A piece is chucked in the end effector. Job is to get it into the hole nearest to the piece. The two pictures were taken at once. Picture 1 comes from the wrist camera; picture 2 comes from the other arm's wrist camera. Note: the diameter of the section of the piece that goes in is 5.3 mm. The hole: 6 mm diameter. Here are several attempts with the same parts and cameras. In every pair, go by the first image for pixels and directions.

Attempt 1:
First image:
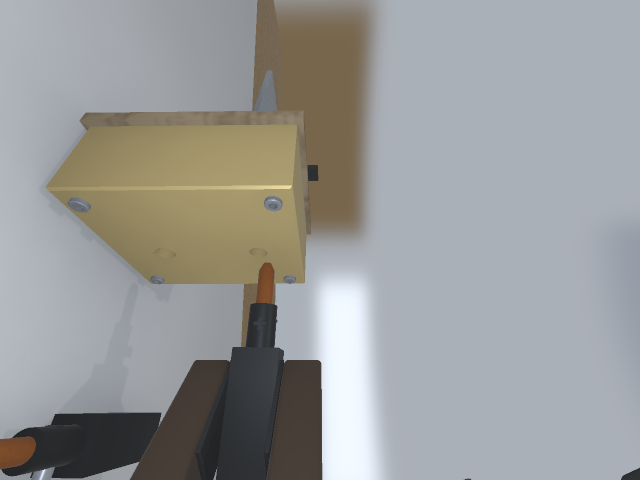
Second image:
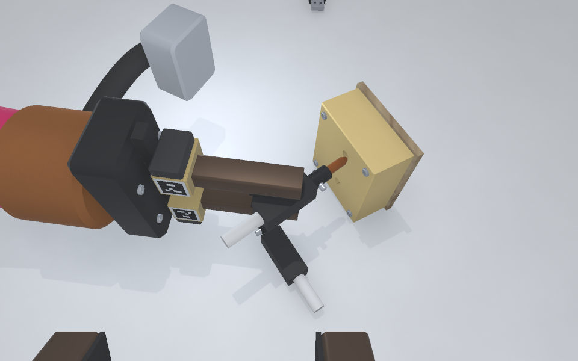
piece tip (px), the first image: (267, 263)
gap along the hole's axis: 0.23 cm

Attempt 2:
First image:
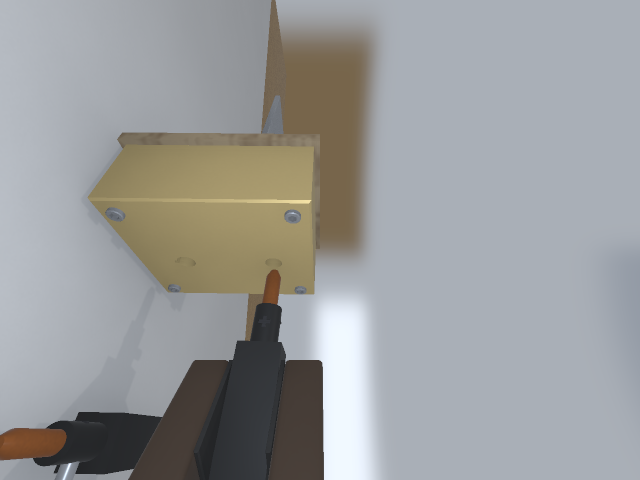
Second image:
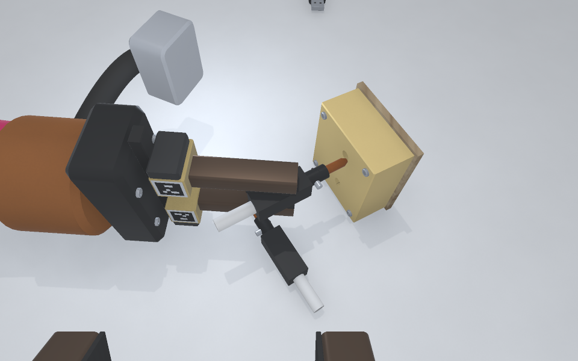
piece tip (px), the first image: (274, 271)
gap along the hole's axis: 0.14 cm

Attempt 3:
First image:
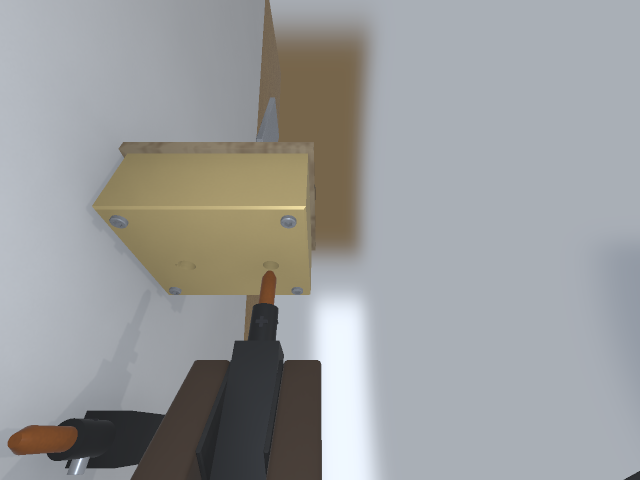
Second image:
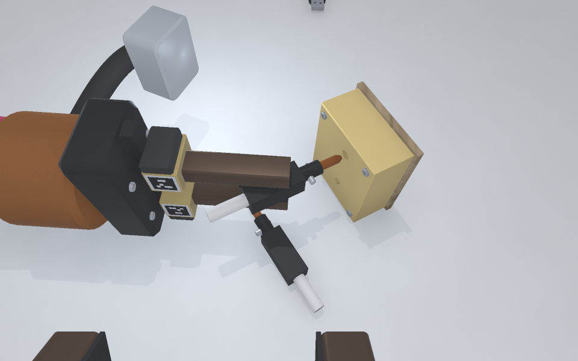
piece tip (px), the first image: (270, 272)
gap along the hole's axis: 0.31 cm

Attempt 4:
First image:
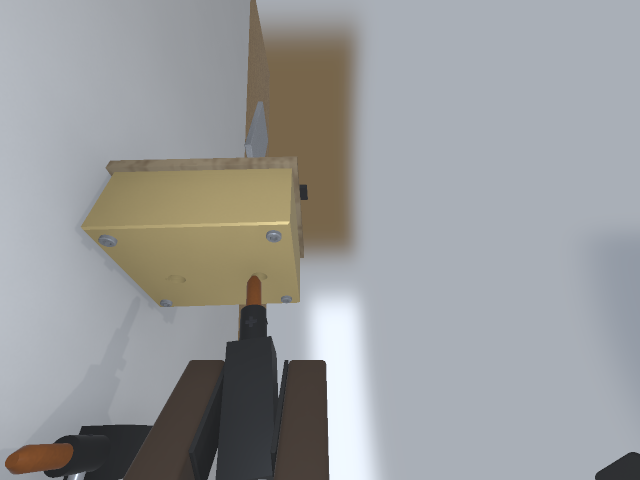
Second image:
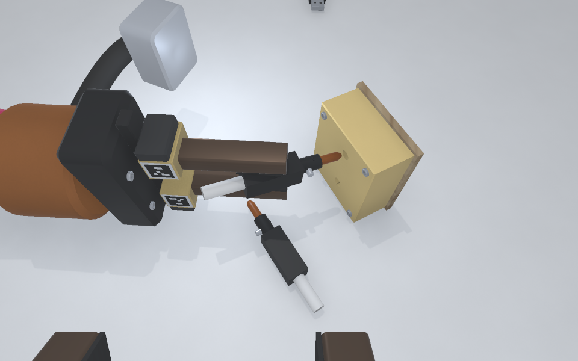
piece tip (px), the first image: (254, 277)
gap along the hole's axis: 0.16 cm
